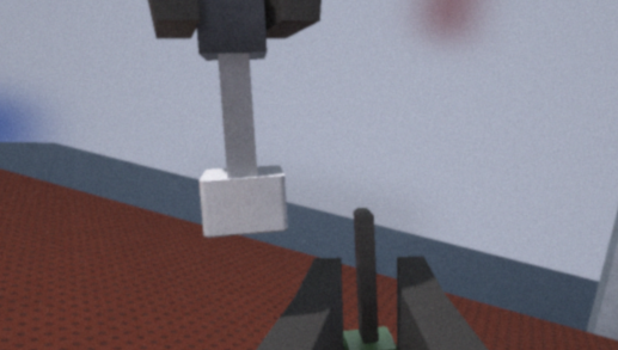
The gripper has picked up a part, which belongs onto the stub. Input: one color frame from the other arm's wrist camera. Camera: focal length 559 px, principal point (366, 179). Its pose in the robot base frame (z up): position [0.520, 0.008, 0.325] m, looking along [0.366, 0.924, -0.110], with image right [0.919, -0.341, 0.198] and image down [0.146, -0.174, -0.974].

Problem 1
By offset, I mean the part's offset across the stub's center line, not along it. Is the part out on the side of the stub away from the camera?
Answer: No

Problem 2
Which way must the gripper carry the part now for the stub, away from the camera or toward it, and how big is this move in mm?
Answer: Away from the camera, 21.0 mm.

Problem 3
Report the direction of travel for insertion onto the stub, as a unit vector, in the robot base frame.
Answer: [0.23, -0.05, -0.97]

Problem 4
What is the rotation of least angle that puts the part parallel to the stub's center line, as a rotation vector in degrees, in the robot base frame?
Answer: [0, 0, 0]

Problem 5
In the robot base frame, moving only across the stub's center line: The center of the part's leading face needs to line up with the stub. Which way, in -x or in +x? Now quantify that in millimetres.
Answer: +x, 25.5 mm

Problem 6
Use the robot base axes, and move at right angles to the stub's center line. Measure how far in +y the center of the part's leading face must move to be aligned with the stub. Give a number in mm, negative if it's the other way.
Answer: +15.3

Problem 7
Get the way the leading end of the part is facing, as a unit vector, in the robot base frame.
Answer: [0.23, -0.05, -0.97]

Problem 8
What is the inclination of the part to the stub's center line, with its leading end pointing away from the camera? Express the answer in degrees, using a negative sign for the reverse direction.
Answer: 0

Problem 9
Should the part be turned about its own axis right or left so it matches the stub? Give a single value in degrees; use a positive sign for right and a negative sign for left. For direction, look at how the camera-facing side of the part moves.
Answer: -2

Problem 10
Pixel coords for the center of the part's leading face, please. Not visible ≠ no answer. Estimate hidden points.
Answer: (246, 224)

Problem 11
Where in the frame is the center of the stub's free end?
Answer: (363, 209)

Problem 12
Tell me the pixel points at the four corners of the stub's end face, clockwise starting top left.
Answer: (357, 208), (366, 207), (369, 211), (360, 211)

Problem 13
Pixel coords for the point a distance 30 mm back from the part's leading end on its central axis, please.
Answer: (233, 41)

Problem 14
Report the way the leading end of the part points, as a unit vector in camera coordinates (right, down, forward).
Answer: [0.04, 0.99, 0.15]

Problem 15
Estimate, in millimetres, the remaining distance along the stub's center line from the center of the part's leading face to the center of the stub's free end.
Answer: 3.0 mm

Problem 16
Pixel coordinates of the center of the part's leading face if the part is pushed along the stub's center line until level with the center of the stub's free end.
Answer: (248, 241)

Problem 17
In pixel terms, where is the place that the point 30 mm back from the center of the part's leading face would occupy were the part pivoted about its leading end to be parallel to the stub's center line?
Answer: (233, 41)
